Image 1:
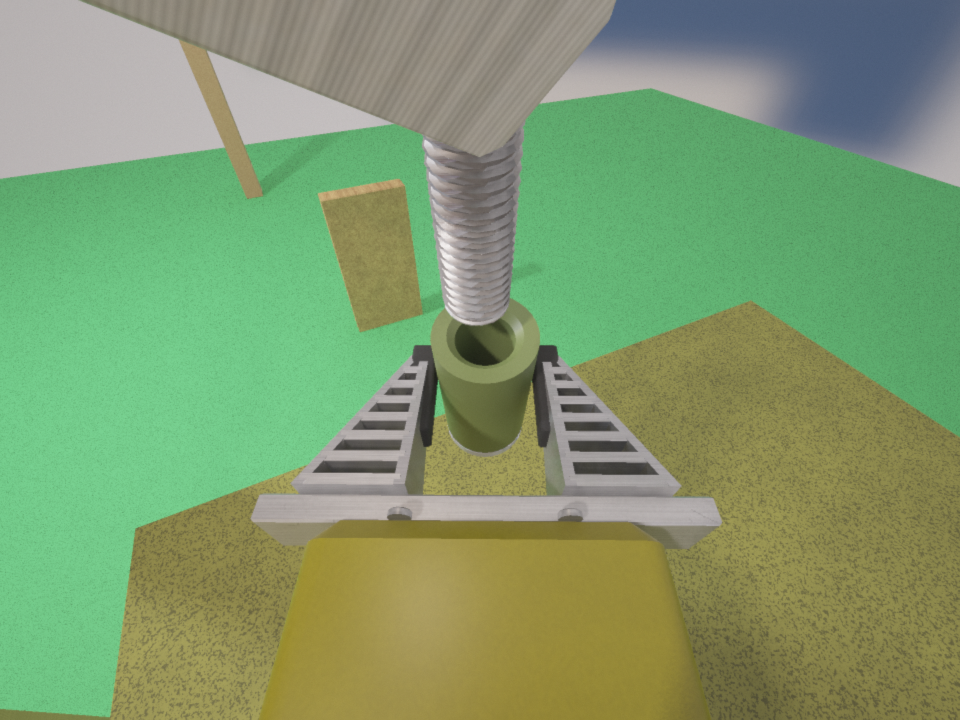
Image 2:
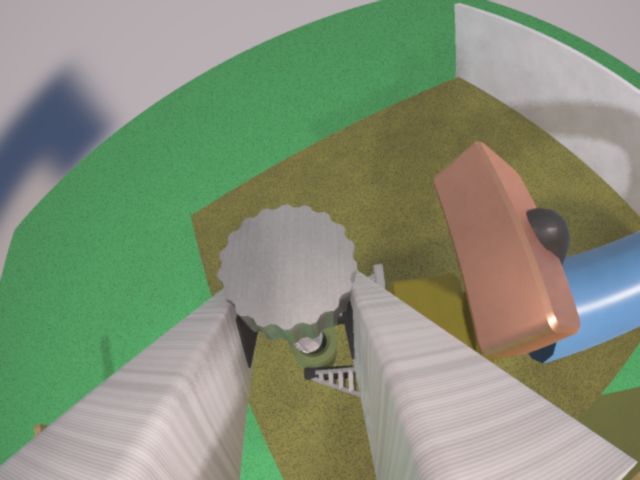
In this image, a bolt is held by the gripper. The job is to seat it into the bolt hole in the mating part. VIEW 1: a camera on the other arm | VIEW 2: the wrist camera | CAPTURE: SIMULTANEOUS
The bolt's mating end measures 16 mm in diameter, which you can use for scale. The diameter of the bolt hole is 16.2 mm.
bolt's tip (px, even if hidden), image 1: (476, 300)
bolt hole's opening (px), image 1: (485, 335)
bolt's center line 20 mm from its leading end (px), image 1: (475, 234)
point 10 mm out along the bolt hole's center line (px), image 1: (485, 311)
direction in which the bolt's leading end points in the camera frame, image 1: [0.01, 0.52, 0.86]
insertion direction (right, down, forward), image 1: [0.01, 0.52, 0.86]
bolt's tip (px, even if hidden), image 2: (307, 338)
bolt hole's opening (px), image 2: (312, 339)
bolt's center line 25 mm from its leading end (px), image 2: (303, 326)
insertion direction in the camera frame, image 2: [0.03, 0.53, 0.84]
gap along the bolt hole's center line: 11.3 mm
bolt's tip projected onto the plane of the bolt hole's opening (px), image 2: (309, 343)
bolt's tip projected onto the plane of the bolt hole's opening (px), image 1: (477, 328)

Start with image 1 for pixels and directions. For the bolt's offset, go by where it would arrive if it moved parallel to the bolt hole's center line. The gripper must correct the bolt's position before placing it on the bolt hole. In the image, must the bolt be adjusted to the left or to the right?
To the right

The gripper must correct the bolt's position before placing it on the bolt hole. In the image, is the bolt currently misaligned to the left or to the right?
To the left

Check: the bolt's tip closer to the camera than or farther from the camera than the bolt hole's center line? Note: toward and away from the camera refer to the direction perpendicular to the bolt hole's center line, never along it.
farther

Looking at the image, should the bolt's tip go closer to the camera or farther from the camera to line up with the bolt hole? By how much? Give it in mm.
2.1 mm closer
